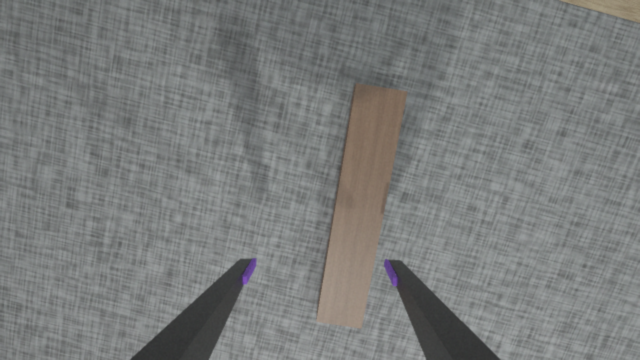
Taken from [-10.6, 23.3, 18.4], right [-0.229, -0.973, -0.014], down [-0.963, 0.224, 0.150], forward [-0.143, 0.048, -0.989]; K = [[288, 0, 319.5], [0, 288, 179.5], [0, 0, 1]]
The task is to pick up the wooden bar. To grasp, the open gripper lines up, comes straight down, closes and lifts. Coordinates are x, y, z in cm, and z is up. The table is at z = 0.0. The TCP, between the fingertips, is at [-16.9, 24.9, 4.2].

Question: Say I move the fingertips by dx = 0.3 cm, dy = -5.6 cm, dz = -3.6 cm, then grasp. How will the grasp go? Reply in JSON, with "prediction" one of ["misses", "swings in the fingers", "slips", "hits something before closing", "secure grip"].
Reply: {"prediction": "hits something before closing"}
